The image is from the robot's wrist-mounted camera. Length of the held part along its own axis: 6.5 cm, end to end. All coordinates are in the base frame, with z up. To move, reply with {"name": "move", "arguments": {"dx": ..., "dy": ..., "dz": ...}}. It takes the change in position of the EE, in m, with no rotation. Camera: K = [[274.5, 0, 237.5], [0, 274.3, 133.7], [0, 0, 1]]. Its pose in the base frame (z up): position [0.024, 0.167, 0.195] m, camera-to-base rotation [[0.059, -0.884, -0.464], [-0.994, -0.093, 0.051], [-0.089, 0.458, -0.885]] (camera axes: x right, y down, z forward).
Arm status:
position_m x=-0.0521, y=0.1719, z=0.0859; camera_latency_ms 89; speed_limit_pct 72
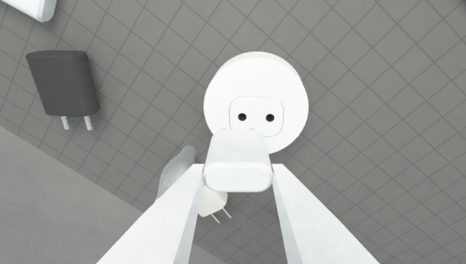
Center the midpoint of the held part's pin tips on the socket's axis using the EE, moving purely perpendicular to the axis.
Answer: {"name": "move", "arguments": {"dx": 0.0058, "dy": -0.0112, "dz": 0.0000}}

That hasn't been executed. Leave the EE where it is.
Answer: {"name": "move", "arguments": {"dx": 0.0000, "dy": 0.0000, "dz": 0.0000}}

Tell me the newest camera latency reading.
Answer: 89 ms
